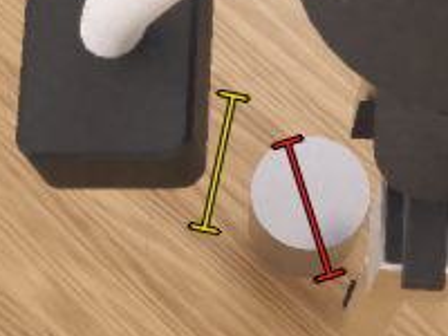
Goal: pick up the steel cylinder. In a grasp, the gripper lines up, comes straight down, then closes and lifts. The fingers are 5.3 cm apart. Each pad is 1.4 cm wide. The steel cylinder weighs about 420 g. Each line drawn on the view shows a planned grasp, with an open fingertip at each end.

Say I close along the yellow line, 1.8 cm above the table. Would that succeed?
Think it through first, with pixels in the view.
Open fingertips: (204, 228) and (233, 95)
Way in: clear.
Between the pads: nothing. They close 0.7 cm to the side of it.
Answer: No.
